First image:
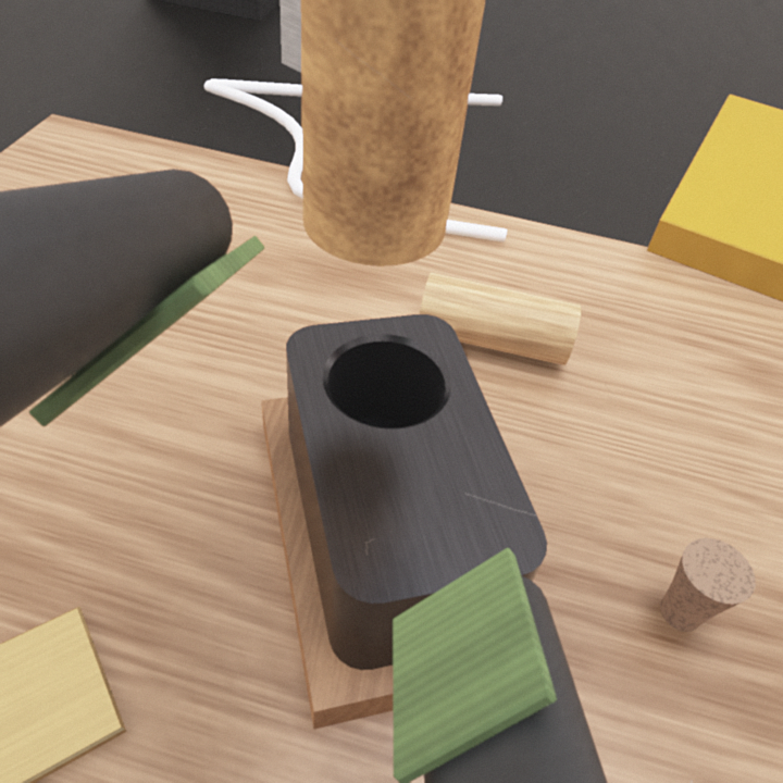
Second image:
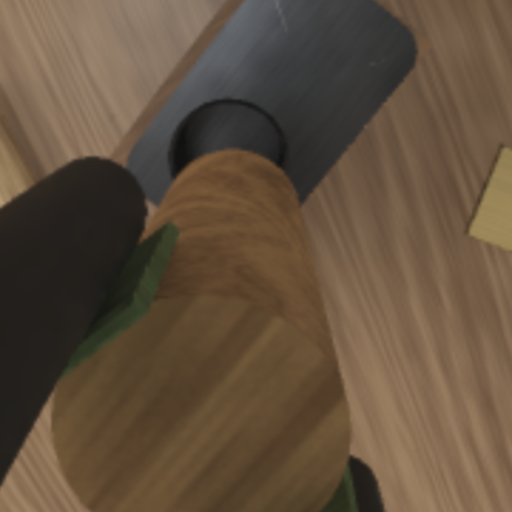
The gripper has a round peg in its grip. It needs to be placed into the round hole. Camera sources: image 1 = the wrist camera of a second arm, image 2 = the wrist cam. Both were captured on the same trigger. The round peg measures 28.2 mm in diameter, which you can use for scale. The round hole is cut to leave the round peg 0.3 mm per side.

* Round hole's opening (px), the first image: [387, 378]
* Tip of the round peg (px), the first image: [374, 221]
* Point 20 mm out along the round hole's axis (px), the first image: [395, 316]
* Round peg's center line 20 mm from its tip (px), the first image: [382, 125]
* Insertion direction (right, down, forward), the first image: [-0.09, 0.67, 0.74]
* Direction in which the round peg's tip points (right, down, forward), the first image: [-0.09, 0.67, 0.74]
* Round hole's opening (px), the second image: [228, 158]
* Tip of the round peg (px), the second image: [232, 217]
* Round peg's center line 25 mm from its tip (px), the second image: [227, 249]
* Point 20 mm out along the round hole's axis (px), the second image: [225, 171]
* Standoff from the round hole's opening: 42.9 mm
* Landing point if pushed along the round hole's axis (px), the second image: [237, 181]
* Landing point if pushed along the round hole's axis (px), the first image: [362, 371]

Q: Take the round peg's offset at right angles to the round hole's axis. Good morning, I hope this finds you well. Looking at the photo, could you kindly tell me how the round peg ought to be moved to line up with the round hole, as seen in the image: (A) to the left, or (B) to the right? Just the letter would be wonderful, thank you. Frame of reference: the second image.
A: A

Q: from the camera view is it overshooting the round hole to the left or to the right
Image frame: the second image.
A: to the right

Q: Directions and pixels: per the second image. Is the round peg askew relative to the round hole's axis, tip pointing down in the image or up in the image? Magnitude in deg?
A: 0 deg

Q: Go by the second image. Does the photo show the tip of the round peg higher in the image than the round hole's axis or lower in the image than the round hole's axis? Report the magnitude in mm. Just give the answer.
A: Lower, 5.9 mm
